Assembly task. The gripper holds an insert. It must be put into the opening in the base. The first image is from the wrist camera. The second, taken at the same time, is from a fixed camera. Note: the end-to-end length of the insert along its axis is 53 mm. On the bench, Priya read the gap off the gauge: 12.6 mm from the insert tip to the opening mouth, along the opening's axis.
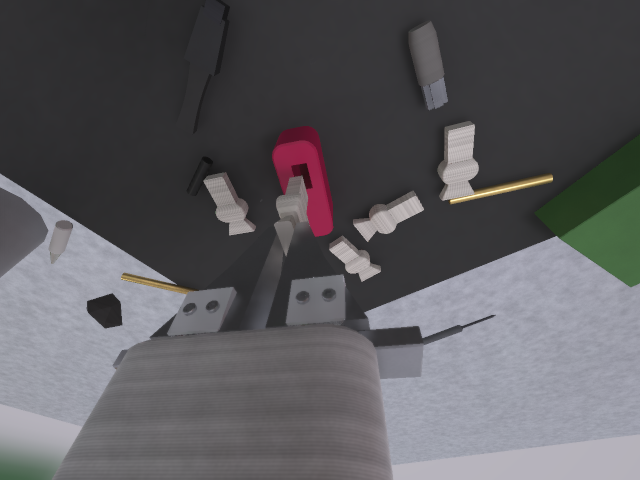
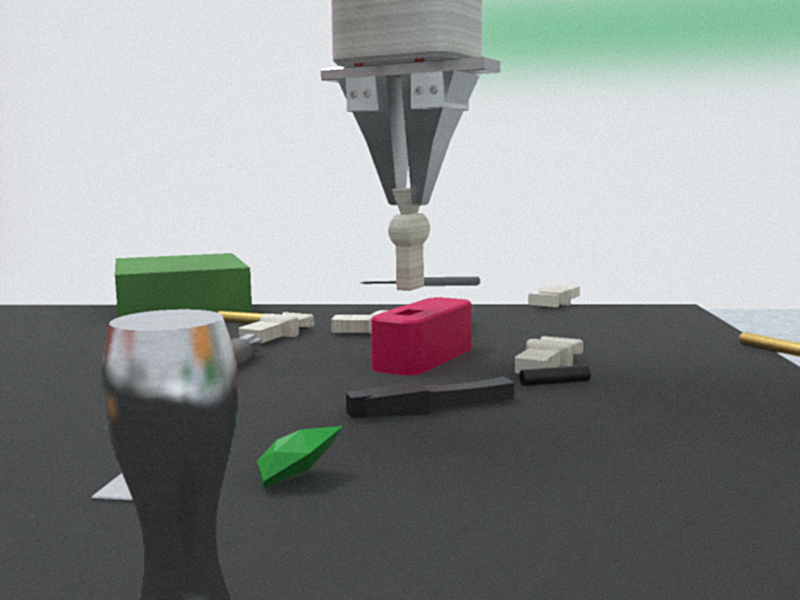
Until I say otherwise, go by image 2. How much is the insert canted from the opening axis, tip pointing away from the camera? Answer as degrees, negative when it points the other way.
0
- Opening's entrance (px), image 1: [302, 177]
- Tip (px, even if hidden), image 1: [299, 187]
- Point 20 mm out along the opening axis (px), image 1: [299, 192]
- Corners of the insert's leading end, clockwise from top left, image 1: [290, 177], [302, 175], [307, 196], [296, 198]
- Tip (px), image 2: [410, 288]
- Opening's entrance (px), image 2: [408, 312]
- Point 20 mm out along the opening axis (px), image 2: [408, 274]
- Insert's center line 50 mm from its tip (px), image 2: [409, 193]
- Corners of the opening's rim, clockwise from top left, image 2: [392, 314], [408, 308], [425, 310], [409, 315]
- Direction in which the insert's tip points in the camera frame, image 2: [0.02, 0.98, 0.17]
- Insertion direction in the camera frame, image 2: [0.01, 0.99, 0.17]
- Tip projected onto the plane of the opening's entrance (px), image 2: [410, 312]
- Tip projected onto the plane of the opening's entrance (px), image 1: [301, 177]
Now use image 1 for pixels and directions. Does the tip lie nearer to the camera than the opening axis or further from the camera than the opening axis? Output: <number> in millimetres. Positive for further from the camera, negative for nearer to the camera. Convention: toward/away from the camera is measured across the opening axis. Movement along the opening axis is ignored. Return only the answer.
0.6
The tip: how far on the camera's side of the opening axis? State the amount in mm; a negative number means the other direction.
-0.6
